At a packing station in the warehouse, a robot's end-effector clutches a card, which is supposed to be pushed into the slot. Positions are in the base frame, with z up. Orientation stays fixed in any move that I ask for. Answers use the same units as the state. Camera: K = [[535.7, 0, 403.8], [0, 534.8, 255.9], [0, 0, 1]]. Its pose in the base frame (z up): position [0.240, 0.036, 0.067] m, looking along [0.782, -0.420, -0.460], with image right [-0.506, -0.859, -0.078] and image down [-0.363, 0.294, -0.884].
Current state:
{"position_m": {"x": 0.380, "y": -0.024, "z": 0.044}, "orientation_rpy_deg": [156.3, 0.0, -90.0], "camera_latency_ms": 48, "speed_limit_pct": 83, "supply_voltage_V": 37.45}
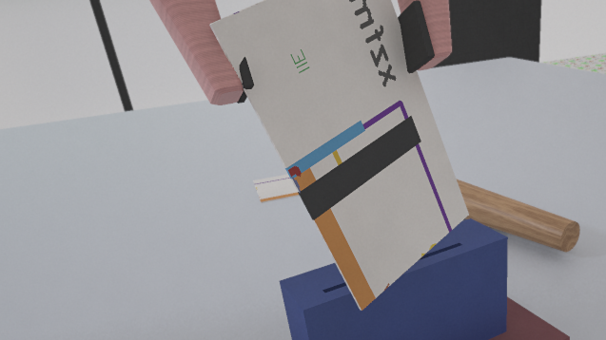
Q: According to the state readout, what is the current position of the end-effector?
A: {"x": 0.380, "y": -0.024, "z": 0.044}

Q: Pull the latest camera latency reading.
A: 48 ms

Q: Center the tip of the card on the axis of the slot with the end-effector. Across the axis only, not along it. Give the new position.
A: {"x": 0.393, "y": -0.022, "z": 0.044}

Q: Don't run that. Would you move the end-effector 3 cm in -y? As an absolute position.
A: {"x": 0.380, "y": -0.054, "z": 0.044}
